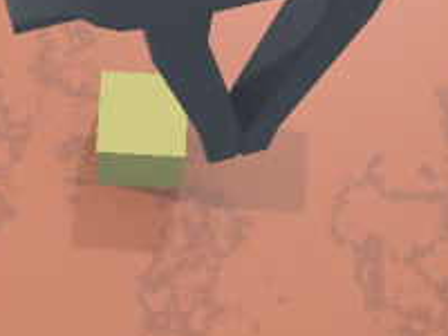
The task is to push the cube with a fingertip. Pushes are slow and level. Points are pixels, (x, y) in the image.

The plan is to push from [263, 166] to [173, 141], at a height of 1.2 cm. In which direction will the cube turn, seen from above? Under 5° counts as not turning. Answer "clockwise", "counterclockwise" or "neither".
neither

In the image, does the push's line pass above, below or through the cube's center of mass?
Through it

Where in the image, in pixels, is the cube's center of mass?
[141, 130]
